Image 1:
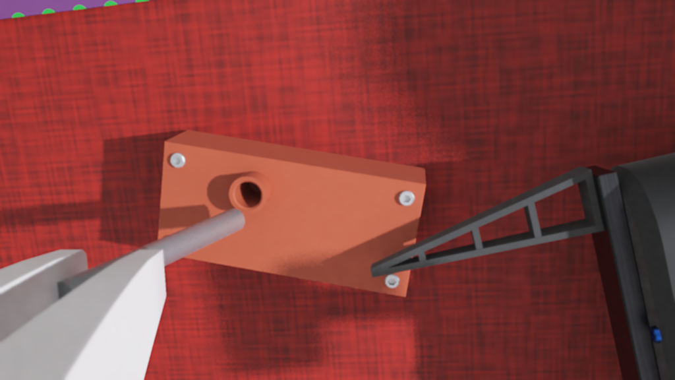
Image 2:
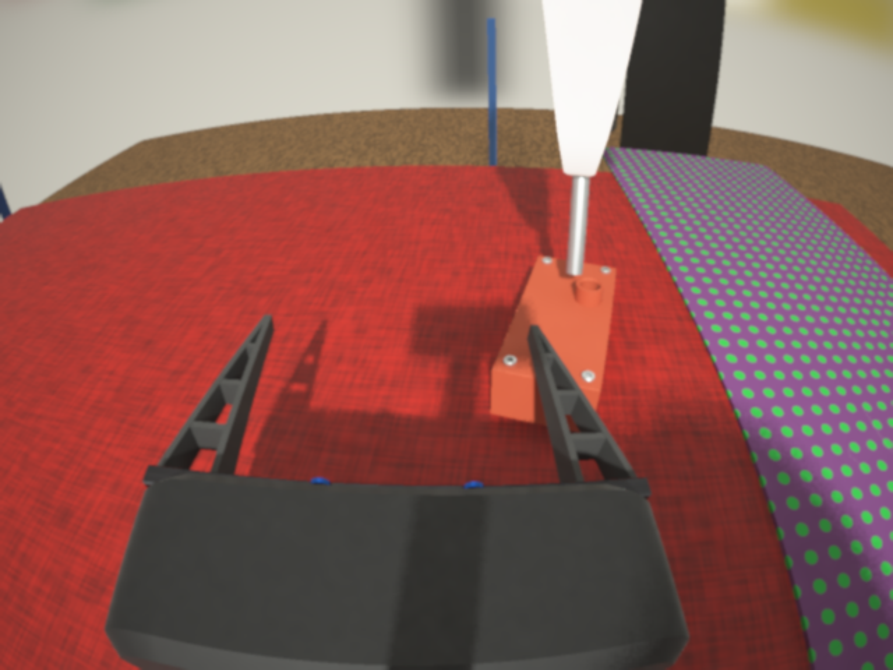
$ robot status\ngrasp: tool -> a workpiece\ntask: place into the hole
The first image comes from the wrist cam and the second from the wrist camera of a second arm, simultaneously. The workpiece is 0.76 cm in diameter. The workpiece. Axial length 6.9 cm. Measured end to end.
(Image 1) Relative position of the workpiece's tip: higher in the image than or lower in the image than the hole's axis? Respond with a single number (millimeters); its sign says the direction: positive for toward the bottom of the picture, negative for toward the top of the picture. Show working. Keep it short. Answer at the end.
Tip at [235, 219], hole at [247, 195]
Gap along the axis ≈ 2.8 mm
Pushed straight in, it lands at [237, 216]
Its miss has a component of 22.1 px toward the bottom of the picture
Scale that way ≈ 2.9 px/mm
Offset = 22.1 / 2.9 = 7.6 mm
Answer: 7.6
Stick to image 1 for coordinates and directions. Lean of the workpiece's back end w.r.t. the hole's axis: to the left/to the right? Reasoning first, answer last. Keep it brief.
Tip at [235, 219]
50 mm back along its center line: [123, 269]
If it were straight, that would be at [183, 276]
The difference has a component of 65.3 px to the left
At about 3.69 px/mm, that's 65.3 / 3.69 = 17.7 mm
Its back end leans asin(17.7 / 50) = 21° that way, so its tip points to the right
Answer: Left
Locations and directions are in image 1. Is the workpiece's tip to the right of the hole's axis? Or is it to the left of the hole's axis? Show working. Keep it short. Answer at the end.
Tip at [235, 219], hole at [247, 195]
Gap along the axis ≈ 2.8 mm
Pushed straight in, it lands at [237, 216]
Its miss has a component of 11.0 px to the left
Scale that way ≈ 2.94 px/mm
Offset = 11.0 / 2.94 = 3.7 mm
Answer: Left
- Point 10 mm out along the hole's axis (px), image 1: [239, 203]
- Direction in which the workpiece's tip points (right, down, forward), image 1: [0.46, -0.23, 0.86]
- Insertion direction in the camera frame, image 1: [0.11, -0.25, 0.96]
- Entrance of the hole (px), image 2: [590, 284]
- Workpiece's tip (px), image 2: [574, 273]
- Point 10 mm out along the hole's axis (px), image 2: [593, 265]
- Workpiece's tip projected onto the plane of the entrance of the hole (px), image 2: [573, 278]
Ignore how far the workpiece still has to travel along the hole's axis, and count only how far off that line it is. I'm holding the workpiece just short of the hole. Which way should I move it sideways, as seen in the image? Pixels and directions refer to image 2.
Right.
